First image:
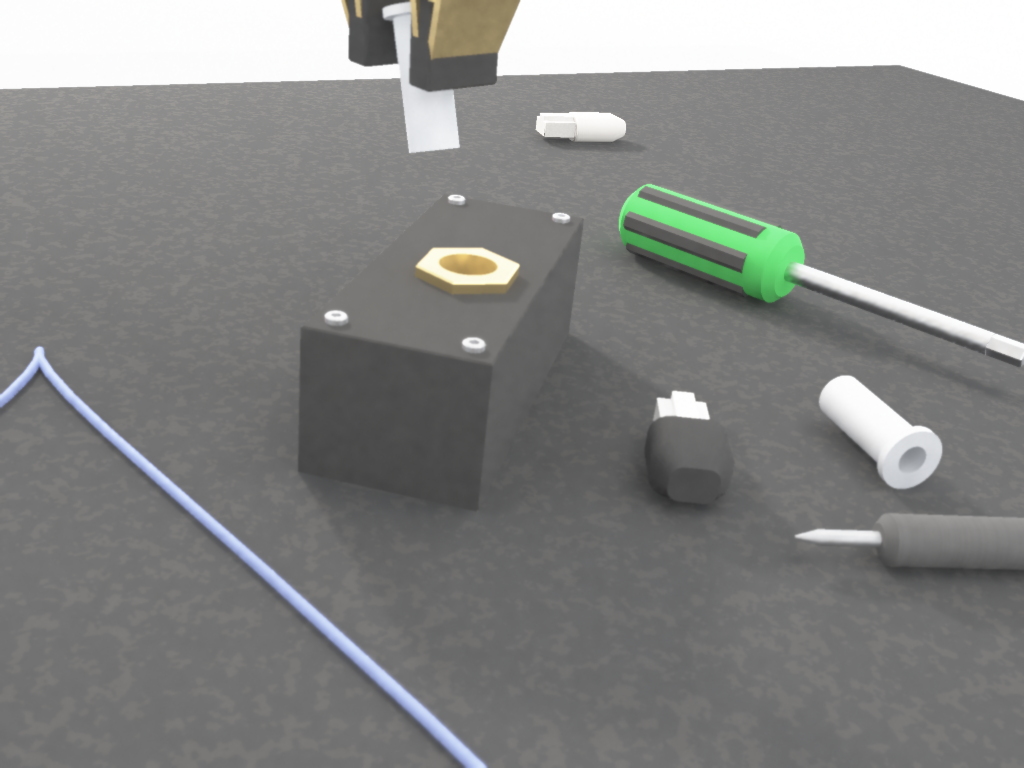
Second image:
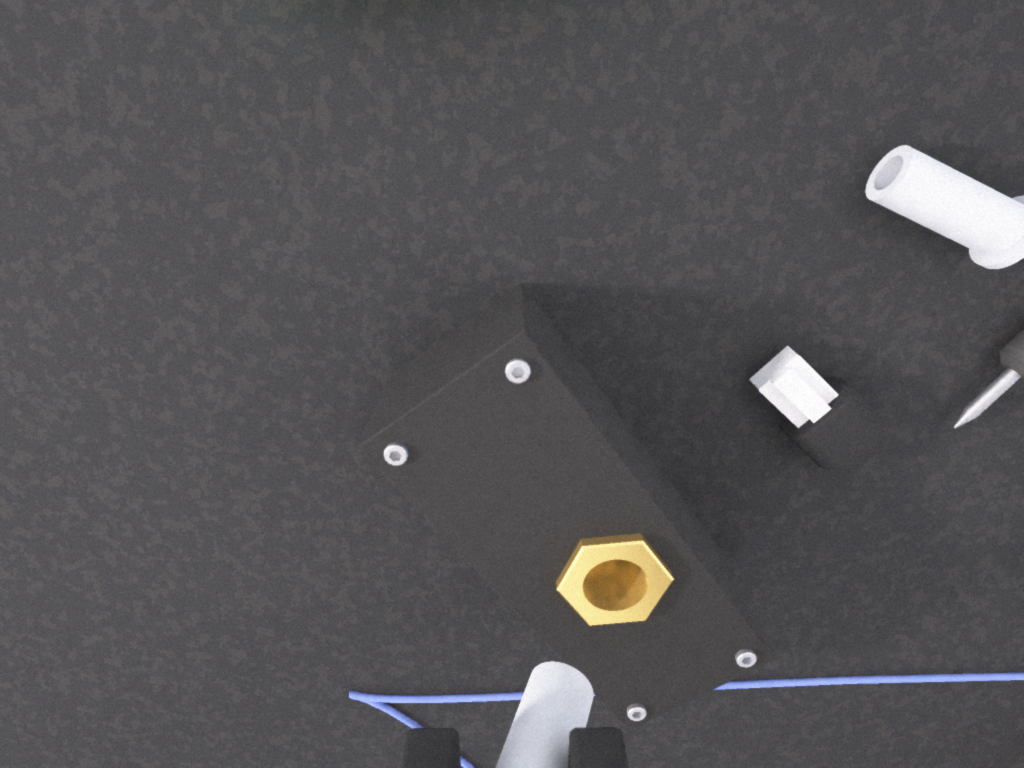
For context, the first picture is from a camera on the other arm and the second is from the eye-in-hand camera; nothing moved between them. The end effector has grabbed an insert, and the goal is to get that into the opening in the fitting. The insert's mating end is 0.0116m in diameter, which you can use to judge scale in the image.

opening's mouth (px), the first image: (468, 264)
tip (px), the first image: (434, 150)
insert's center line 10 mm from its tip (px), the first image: (429, 105)
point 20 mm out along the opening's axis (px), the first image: (475, 180)
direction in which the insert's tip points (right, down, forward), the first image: [0.10, 0.97, 0.21]
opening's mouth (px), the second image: (615, 585)
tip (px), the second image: (561, 687)
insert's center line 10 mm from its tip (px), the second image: (546, 735)
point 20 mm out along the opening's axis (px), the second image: (632, 662)
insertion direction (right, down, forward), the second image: [0.00, -0.40, 0.92]
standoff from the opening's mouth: 24 mm
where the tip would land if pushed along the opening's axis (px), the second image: (553, 593)
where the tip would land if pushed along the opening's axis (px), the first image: (427, 247)
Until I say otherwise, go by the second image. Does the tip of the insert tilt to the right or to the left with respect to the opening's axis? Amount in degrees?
right, 19°
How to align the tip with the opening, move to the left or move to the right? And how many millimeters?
right, 13 mm
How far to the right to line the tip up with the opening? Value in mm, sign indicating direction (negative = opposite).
13
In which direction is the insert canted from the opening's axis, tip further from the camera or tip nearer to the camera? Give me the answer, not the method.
further
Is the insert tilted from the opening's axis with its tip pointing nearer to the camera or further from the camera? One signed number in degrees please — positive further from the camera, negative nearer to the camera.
4
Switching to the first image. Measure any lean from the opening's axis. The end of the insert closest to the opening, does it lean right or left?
It leans right.
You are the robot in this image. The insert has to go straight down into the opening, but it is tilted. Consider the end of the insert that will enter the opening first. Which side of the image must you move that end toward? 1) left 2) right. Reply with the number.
1
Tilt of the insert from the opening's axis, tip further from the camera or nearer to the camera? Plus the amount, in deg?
nearer, 15°
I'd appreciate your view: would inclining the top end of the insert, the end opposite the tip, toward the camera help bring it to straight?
Yes
